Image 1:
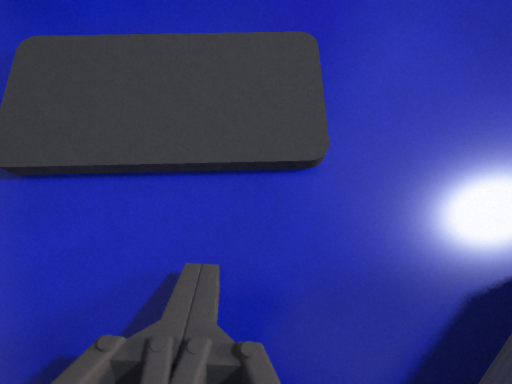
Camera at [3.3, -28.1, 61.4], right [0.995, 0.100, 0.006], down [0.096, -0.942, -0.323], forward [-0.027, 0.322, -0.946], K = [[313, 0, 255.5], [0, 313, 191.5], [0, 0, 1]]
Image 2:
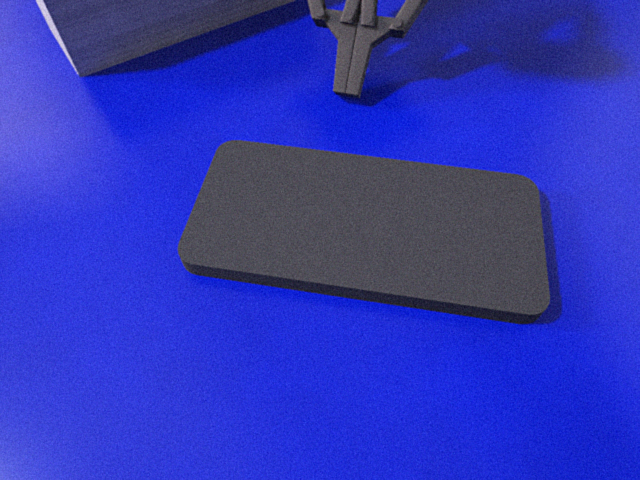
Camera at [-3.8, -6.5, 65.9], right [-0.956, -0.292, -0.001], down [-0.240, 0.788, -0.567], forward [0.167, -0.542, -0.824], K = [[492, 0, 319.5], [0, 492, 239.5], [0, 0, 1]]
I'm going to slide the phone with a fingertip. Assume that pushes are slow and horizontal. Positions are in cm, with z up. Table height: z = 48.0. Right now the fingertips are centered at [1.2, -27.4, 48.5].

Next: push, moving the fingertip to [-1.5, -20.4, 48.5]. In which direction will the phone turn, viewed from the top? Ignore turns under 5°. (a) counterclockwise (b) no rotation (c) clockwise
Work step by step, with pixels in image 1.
The push goes from [202, 274] to [169, 116].
In image 1, it goes mostly up.
The center of mass is at [166, 99].
The push's line passes through the center of mass.
Pushing up, through the center of mass, slides it with almost no turn.
Answer: b

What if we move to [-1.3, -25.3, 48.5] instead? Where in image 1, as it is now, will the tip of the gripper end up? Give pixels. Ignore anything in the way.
[154, 216]

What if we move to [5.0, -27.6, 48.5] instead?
[299, 290]
